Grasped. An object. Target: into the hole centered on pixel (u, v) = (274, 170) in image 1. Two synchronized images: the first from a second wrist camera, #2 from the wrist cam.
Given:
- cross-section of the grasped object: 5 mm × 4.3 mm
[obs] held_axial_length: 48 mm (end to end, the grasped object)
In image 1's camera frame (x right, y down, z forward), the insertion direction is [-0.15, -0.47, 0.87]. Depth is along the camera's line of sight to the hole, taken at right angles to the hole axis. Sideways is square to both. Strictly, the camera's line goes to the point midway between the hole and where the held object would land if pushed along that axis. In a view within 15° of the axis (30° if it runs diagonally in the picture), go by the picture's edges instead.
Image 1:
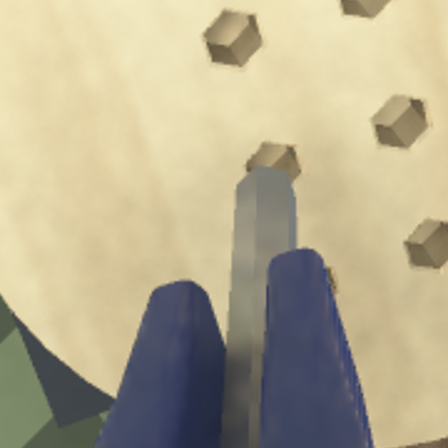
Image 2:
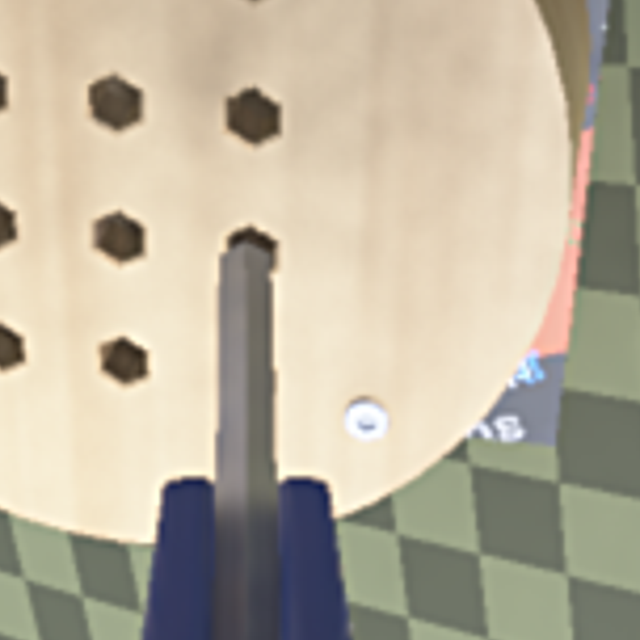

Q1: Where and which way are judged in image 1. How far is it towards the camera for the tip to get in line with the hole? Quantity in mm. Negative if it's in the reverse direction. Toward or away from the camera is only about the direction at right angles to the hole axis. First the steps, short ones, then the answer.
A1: Image 1: tip at [266, 191], hole at [274, 170]
Image 2: tip at [245, 265], hole at [251, 118]
Let g be the gap along the axis, d the offset away from image 1's camera, and s the offset to the right in image 1
s ≈ -1.4 mm
In image 1 it looks 1.1 mm out along the axis: 0.44 g + 0.9 d + 0.01 s = 1.1
In image 2 it looks 10.6 mm out along the axis: 0.44 g - 0.73 d + 0.52 s = 10.6
Solving: g = 15.3 mm, d = -6.3 mm
=> -6.3

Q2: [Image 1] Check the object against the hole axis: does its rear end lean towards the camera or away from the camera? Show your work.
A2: Tip at [266, 191]
20 mm back along its center line: [264, 293]
If it were straight, that would be at [329, 302]
The difference has a component of 36.1 px towards the camera
At about 12.29 px/mm, that's 36.1 / 12.29 = 2.9 mm
Its rear end leans asin(2.9 / 20) = 8° that way, so its tip points away from the camera
=> Towards

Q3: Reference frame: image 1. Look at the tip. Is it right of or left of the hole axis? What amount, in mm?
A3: 1.4 mm left
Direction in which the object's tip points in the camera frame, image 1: [0.08, -0.44, 0.90]
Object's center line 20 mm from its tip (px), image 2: [245, 421]
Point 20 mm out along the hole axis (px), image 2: [199, 221]
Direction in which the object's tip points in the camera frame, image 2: [-0.04, -0.66, 0.75]
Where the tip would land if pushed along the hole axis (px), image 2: [281, 185]
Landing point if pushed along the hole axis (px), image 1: [227, 122]

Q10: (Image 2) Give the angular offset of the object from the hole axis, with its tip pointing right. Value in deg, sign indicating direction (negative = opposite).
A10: -13

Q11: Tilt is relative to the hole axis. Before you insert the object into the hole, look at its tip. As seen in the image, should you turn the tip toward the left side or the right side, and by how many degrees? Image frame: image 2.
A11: The right side, 13 degrees

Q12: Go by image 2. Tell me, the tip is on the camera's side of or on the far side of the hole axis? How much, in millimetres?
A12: 4.5 mm to the far side

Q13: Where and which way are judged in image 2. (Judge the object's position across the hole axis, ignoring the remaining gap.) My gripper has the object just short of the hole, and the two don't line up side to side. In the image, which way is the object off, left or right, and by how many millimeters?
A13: Right, 4.7 mm

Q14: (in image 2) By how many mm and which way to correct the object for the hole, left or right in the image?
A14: 4.7 mm left
